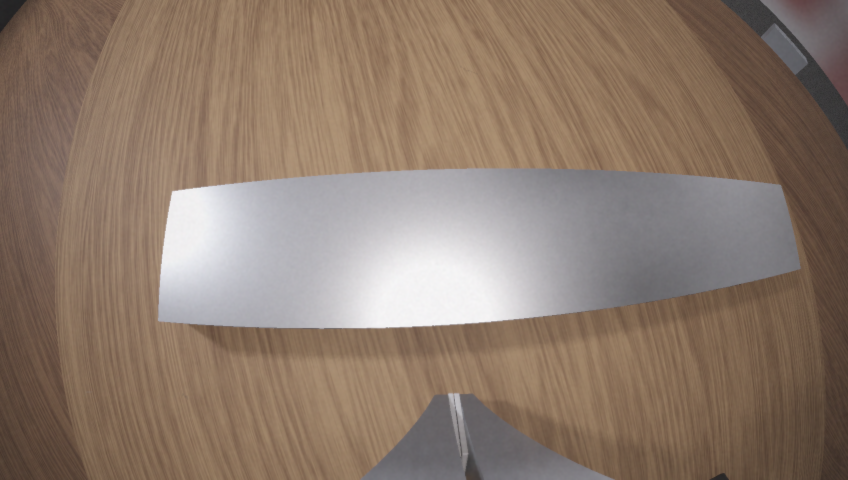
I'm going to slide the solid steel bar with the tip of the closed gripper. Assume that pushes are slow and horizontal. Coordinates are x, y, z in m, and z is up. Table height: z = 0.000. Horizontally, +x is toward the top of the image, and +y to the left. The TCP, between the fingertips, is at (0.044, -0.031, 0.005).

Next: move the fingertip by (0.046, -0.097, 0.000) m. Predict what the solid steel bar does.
It slides, and turns counterclockwise by about 10° (seen from above).
